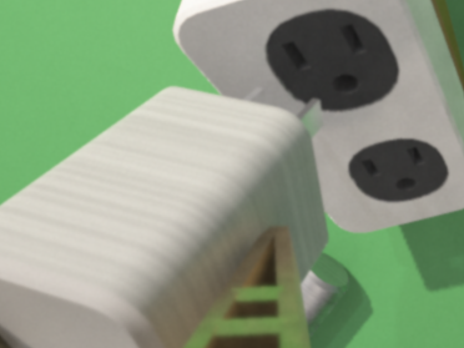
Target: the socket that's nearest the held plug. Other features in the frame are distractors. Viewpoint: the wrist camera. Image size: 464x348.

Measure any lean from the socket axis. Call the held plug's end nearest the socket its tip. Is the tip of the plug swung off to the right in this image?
Yes.

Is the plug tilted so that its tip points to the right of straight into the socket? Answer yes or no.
yes

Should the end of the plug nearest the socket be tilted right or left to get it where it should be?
left

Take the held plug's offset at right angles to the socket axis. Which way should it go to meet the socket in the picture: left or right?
Right

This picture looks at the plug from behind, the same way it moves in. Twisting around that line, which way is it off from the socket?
Clockwise.

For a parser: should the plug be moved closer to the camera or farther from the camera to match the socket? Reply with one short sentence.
It should be moved closer to the camera.

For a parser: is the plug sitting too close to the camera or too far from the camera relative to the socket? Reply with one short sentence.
It is too far from the camera.

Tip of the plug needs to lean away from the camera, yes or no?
No
